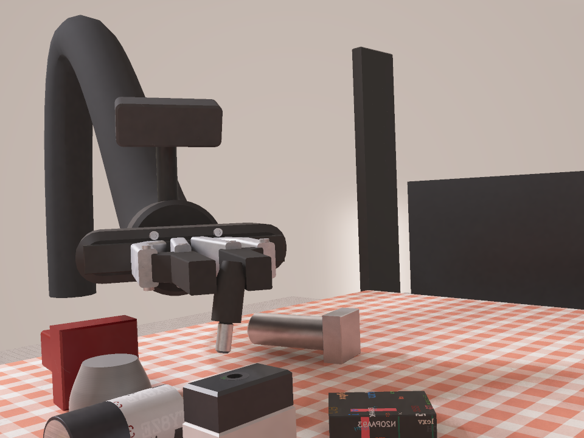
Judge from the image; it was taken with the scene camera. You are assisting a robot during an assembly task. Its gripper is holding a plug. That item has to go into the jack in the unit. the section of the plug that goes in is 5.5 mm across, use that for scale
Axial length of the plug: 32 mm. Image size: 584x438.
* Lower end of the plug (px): (222, 352)
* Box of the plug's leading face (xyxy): [217, 351, 228, 353]
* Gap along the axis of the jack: 9.6 mm
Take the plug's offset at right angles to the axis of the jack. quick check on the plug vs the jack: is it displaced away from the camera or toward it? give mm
toward the camera, 3.4 mm
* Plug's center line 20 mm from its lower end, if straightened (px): (220, 296)
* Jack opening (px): (234, 376)
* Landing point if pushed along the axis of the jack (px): (223, 379)
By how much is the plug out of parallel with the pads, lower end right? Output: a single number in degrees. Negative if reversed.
-10
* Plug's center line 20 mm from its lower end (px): (228, 296)
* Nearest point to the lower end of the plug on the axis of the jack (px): (233, 349)
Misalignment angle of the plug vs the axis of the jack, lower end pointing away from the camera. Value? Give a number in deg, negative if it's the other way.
-7
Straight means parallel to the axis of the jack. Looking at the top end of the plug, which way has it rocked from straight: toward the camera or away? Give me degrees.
Away from the camera, 7°
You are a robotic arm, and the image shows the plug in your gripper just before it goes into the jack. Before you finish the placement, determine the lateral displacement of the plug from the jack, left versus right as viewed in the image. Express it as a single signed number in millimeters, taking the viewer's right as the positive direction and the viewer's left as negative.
-3.9 mm
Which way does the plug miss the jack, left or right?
left
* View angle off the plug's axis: 84°
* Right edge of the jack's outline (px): (242, 375)
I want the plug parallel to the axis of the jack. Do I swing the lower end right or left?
Right
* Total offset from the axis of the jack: 5.1 mm
